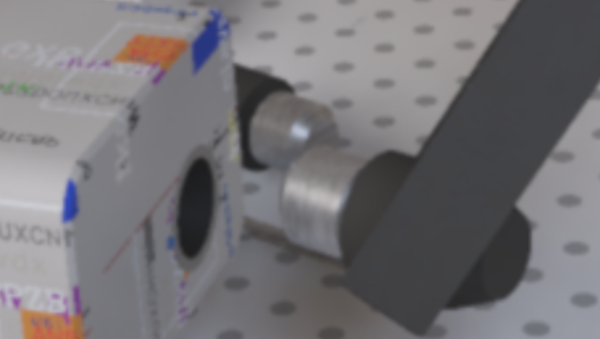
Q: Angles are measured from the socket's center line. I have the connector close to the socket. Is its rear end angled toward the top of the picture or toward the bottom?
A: Bottom

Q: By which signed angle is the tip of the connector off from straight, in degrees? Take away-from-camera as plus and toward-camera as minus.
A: +16°

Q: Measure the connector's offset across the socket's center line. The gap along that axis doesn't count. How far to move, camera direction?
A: 2.7 mm away from the camera.

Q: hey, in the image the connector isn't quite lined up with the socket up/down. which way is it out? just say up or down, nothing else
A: up
